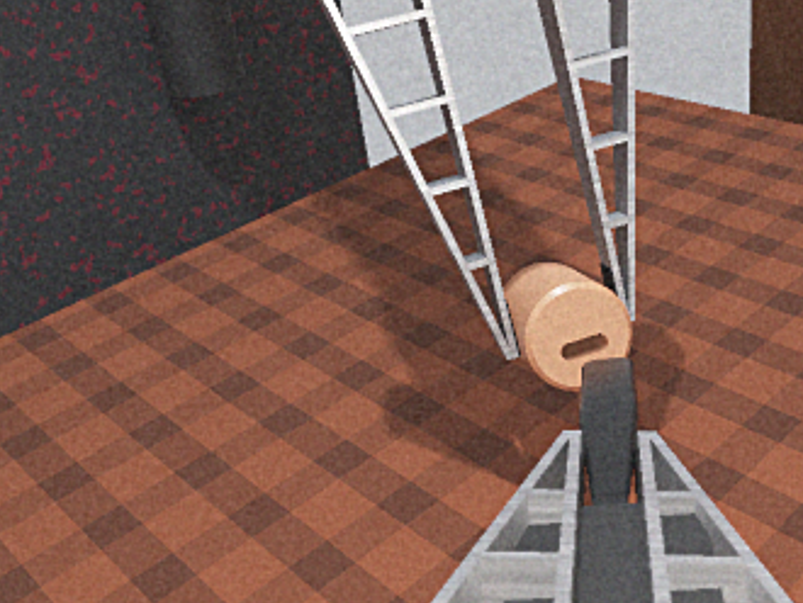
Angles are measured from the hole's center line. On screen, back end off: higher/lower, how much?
Lower, 3°

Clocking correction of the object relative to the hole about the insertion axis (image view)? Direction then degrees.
CCW 7 deg

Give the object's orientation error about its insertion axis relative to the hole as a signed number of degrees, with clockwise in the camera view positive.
7°

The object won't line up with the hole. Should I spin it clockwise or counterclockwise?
Spin it 7° counterclockwise.

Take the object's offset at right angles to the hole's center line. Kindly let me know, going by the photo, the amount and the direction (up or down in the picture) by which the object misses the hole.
Up, 3.6 mm

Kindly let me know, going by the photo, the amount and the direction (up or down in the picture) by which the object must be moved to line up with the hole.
Down, 3.6 mm

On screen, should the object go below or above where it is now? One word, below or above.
below

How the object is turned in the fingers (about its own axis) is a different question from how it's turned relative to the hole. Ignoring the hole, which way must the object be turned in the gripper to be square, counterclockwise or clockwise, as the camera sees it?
It must be turned clockwise in the gripper.

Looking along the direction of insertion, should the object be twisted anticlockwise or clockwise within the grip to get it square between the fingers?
clockwise

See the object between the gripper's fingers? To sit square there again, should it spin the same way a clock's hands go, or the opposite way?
It should spin the same way as a clock's hands, by 5°.

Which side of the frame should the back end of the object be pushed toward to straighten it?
Right

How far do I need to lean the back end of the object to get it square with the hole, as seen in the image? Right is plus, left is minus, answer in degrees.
18°

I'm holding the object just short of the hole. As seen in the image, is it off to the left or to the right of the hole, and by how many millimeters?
To the left, 3.6 mm

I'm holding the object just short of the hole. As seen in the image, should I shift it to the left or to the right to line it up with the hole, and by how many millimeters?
To the right, 3.6 mm

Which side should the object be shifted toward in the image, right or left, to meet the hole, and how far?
Right, 3.6 mm
